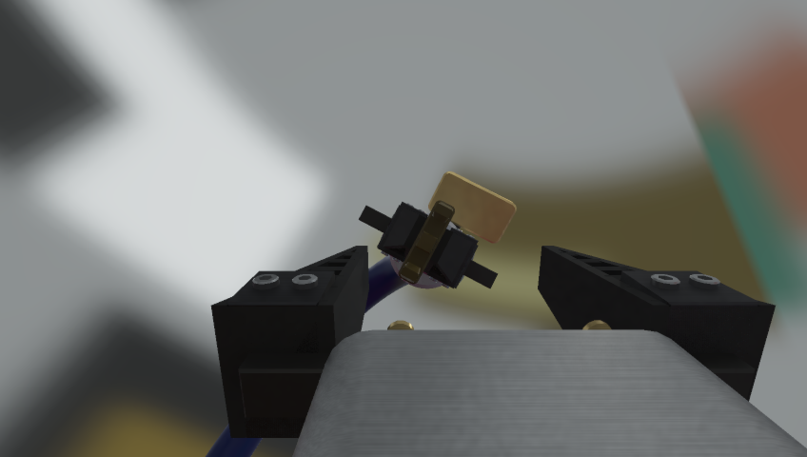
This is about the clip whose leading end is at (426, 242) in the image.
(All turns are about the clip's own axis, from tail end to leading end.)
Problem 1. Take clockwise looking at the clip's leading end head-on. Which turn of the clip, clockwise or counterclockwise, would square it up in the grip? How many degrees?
Counterclockwise, 1 deg
